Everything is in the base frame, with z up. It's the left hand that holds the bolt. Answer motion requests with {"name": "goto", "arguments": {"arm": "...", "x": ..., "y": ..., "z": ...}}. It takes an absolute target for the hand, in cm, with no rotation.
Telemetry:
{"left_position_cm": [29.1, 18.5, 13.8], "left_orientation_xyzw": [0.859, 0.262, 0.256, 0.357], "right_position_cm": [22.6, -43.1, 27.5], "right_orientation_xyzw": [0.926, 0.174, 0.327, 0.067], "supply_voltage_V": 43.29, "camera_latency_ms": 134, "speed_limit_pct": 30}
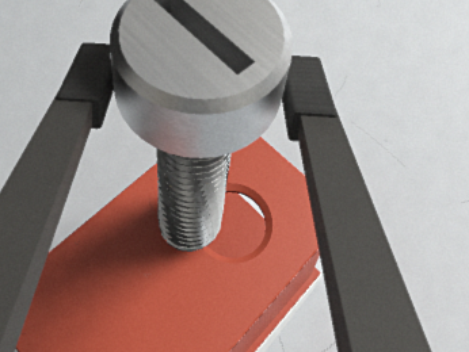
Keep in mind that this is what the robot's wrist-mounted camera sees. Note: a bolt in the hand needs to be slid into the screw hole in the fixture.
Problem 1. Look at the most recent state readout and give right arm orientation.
[0.926, 0.174, 0.327, 0.067]
